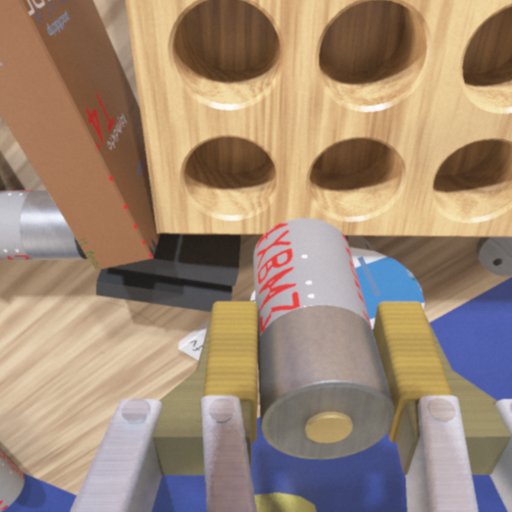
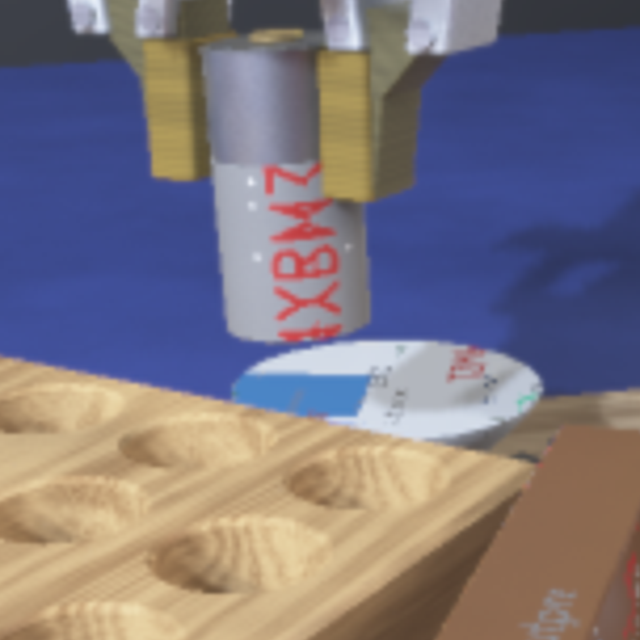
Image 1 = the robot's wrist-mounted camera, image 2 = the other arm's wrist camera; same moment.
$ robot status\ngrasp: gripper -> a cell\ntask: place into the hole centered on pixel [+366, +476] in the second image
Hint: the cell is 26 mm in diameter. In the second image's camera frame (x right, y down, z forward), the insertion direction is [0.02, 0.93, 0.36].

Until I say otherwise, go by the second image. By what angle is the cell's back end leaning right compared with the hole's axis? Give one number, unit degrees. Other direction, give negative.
-2
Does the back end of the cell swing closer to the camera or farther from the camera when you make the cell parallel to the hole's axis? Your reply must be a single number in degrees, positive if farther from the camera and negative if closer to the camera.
-1
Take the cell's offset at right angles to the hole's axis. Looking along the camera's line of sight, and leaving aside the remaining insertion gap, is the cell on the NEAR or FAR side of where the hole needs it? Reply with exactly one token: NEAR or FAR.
FAR
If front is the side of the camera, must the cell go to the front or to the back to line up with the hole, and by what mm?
To the front, 19.6 mm.
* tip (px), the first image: (301, 255)
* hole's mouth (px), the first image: (230, 180)
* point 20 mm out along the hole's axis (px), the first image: (226, 220)
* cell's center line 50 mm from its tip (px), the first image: (328, 424)
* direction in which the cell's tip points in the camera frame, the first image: [-0.05, -0.58, 0.81]
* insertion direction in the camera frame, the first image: [0.00, -0.58, 0.81]
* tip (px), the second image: (299, 323)
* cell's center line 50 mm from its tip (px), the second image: (276, 40)
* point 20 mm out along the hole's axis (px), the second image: (364, 367)
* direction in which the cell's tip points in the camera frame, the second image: [0.06, 0.94, 0.34]
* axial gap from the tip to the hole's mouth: 22.4 mm
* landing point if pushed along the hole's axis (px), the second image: (304, 439)
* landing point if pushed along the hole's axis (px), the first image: (297, 208)
